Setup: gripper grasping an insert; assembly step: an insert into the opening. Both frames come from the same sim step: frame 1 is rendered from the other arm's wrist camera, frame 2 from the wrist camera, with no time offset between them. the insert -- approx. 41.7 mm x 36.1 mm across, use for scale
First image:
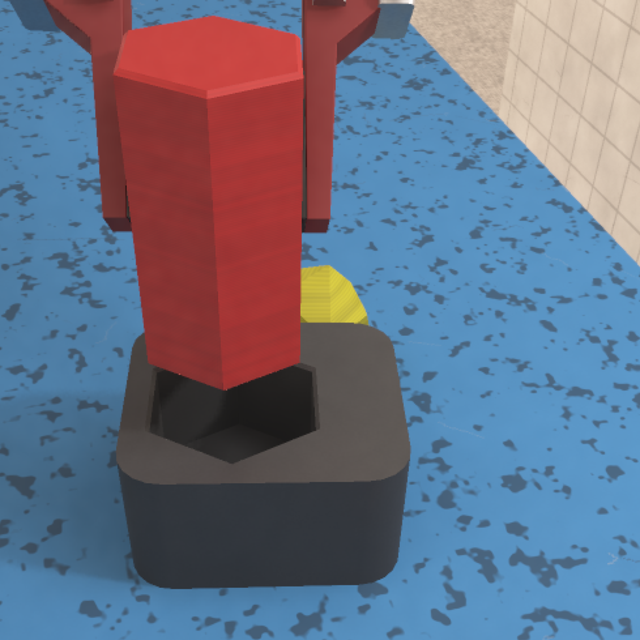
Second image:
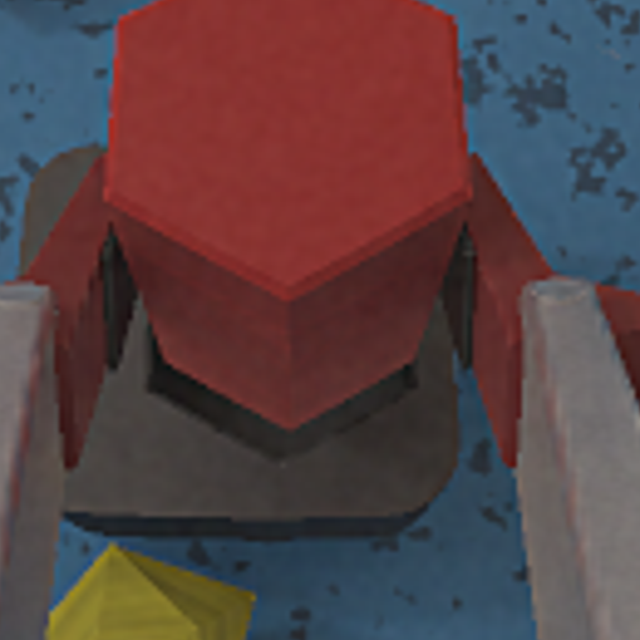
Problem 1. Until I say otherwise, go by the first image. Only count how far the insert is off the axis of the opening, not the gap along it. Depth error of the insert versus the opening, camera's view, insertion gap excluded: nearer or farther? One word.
farther
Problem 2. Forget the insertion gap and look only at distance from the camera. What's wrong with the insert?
Too far from the camera.
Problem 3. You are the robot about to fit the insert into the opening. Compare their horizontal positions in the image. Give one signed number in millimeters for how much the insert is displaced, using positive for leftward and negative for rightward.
+1 mm
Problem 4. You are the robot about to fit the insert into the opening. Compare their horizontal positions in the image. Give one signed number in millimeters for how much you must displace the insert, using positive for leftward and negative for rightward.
-1 mm
